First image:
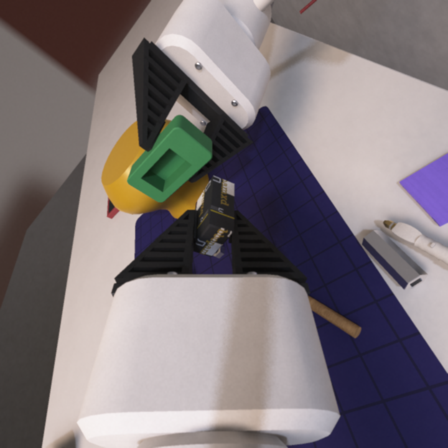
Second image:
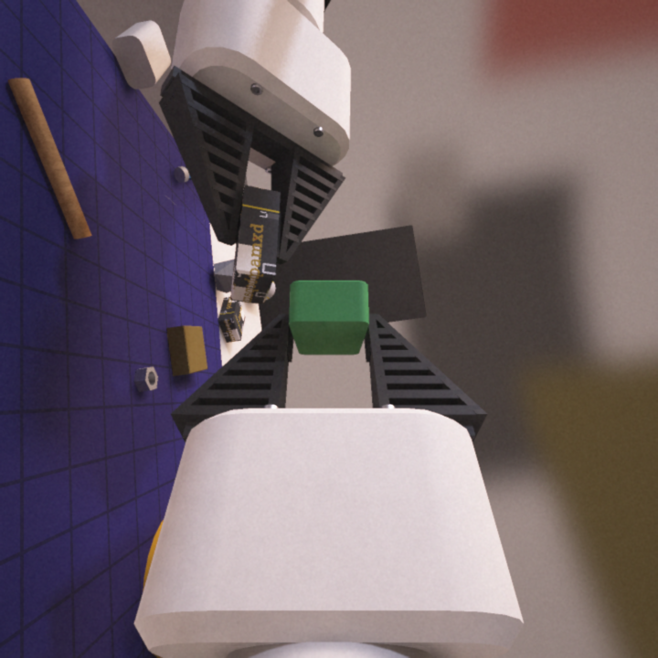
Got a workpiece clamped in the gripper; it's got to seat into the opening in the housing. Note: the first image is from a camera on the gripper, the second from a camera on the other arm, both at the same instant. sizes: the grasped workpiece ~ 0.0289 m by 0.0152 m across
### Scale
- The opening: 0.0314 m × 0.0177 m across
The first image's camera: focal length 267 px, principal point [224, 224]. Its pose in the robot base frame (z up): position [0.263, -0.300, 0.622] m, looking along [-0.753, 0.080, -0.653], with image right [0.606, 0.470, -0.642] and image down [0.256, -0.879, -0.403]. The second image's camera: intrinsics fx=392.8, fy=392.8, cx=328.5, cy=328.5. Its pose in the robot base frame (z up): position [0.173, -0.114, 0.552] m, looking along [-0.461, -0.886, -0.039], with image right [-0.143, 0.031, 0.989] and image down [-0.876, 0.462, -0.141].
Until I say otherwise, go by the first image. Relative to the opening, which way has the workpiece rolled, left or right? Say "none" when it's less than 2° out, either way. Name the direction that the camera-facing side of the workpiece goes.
Left
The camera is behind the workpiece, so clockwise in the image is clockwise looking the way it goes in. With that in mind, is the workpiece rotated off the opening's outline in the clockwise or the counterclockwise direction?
It's rotated off in the counterclockwise direction.
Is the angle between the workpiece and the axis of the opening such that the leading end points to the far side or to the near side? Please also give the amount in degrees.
3° to the near side
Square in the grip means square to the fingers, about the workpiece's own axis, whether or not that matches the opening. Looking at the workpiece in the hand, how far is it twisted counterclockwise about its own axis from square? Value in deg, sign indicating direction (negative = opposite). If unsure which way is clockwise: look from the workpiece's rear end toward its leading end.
-25
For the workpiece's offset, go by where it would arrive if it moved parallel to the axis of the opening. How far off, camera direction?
10.4 mm too far from the camera.
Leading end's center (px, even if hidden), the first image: [214, 192]
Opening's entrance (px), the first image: [165, 171]
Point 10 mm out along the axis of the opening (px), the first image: [163, 181]
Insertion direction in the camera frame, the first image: [-0.03, -0.74, 0.67]
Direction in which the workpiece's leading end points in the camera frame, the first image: [0.03, -0.77, 0.64]
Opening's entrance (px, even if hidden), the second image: [329, 307]
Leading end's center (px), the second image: [251, 290]
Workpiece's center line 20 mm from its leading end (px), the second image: [254, 248]
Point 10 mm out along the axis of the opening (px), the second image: [329, 286]
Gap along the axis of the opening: 3.8 mm
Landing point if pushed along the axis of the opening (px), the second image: [250, 298]
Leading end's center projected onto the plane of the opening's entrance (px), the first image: [214, 189]
